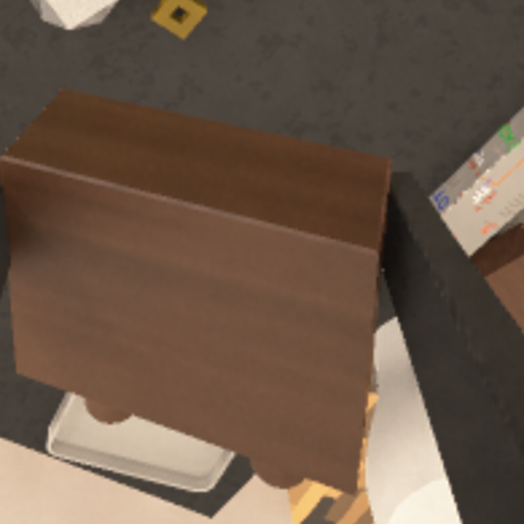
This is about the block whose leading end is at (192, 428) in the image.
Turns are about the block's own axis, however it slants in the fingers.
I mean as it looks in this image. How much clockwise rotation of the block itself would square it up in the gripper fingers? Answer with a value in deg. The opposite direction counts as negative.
-19

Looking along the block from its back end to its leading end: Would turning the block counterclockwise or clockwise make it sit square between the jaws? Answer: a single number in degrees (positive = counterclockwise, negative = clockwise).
19

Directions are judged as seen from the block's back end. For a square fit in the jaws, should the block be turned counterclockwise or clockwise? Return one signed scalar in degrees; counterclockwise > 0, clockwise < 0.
19

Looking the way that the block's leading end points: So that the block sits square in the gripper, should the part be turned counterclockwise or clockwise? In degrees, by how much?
19 degrees counterclockwise
